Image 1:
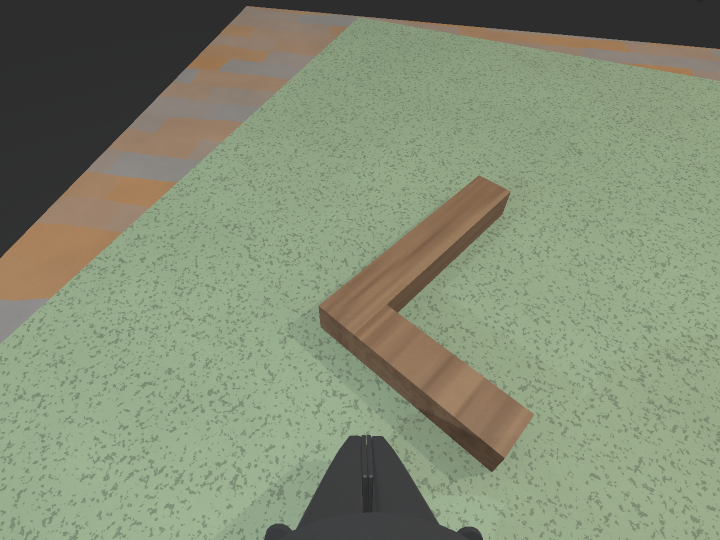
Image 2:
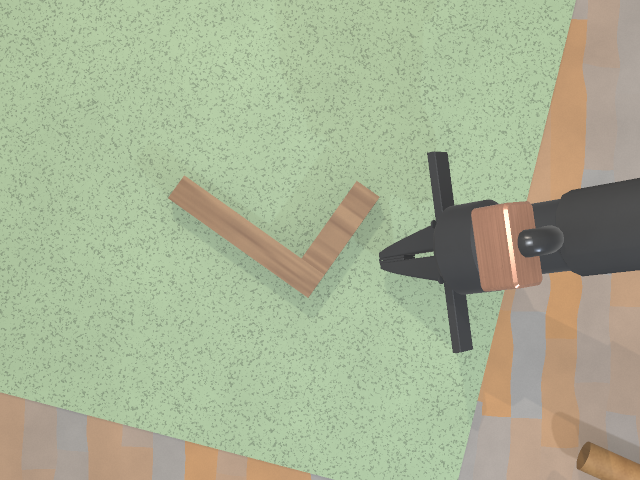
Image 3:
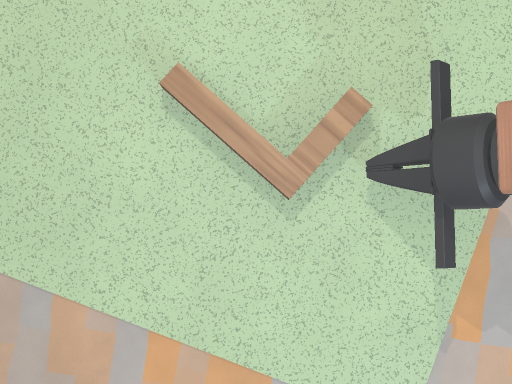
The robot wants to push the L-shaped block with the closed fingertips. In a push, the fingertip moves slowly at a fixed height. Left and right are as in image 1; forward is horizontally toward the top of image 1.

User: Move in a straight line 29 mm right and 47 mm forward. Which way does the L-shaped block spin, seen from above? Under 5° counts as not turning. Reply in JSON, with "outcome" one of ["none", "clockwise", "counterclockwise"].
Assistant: {"outcome": "counterclockwise"}

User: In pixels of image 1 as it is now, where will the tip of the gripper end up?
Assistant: (440, 327)

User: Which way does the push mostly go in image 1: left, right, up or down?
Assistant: up

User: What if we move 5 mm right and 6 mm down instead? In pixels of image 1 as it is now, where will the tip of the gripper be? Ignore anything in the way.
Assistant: (380, 461)

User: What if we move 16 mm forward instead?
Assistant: (365, 403)

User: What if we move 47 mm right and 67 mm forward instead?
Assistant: (478, 285)
